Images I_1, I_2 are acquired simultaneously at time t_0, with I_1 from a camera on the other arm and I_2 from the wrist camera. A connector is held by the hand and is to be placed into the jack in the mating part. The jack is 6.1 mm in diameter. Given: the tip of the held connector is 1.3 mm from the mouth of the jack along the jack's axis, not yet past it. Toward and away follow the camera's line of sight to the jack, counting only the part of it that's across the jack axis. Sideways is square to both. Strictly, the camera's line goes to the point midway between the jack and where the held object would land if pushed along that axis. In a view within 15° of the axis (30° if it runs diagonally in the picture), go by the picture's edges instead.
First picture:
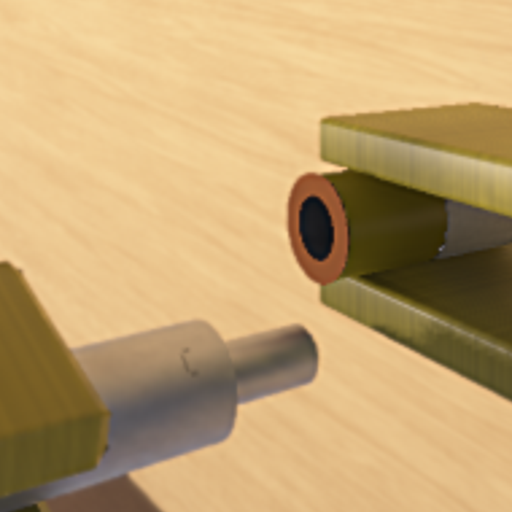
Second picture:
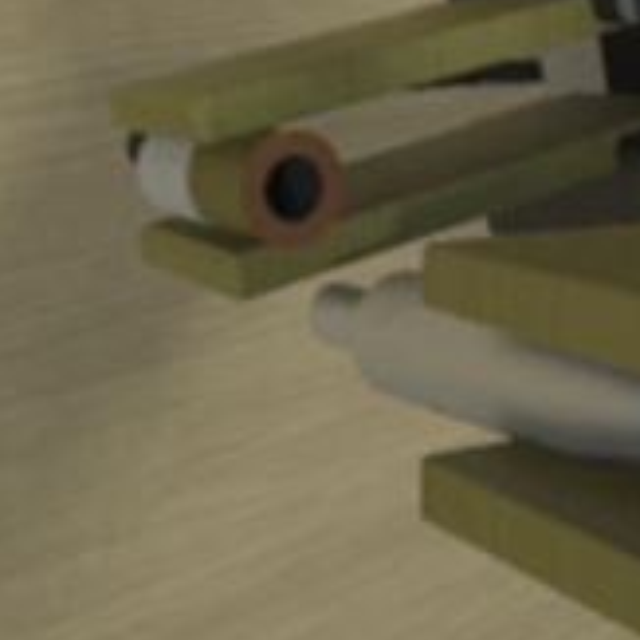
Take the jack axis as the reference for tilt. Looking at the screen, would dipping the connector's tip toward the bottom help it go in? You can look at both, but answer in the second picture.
No

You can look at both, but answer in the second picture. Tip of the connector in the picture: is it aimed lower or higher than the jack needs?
lower

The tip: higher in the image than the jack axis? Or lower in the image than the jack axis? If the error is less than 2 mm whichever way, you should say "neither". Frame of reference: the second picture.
Lower

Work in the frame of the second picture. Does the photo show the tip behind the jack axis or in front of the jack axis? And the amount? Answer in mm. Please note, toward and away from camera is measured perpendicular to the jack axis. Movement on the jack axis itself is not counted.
Behind, 6.1 mm

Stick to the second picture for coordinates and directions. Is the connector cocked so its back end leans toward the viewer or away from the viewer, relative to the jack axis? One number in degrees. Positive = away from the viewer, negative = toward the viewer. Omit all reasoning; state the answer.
+3
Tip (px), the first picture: (307, 351)
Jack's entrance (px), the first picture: (316, 228)
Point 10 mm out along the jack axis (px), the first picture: (223, 243)
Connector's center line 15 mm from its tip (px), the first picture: (165, 391)
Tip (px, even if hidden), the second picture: (329, 312)
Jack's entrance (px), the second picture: (293, 188)
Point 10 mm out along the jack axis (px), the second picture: (351, 200)
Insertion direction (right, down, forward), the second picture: [-0.51, 0.00, 0.86]
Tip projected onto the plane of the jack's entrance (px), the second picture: (322, 309)
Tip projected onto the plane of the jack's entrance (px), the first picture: (319, 348)
